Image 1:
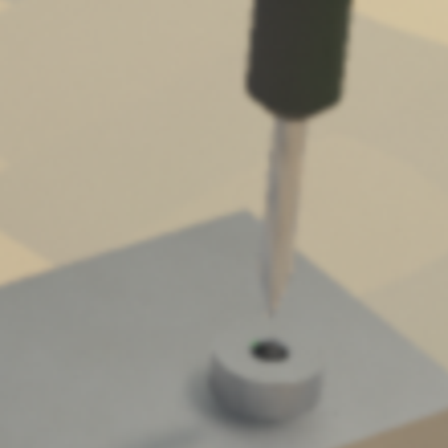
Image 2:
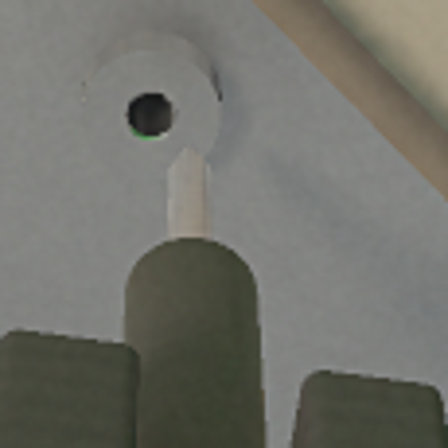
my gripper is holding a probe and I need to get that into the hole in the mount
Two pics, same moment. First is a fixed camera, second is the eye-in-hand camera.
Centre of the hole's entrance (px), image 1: (269, 350)
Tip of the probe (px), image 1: (270, 315)
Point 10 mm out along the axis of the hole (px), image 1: (280, 264)
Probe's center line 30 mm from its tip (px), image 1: (298, 47)
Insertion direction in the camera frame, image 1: [-0.06, 0.88, 0.48]
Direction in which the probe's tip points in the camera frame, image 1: [-0.04, 0.87, 0.49]
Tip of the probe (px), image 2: (189, 148)
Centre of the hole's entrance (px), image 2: (150, 116)
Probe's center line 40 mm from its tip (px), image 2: (192, 401)
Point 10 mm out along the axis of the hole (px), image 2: (147, 165)
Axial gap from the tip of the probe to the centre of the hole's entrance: 6.1 mm
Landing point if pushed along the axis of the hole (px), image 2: (190, 118)
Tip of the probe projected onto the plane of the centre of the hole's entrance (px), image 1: (263, 368)
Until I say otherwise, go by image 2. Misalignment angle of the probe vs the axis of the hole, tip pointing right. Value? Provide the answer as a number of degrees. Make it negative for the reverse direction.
-0.9
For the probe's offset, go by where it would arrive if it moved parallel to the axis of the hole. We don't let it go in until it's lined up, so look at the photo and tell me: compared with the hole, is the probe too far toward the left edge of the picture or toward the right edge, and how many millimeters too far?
Toward the right edge, 3.2 mm
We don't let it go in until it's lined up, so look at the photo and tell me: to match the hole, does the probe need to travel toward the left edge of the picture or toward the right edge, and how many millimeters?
Toward the left edge, 3.2 mm
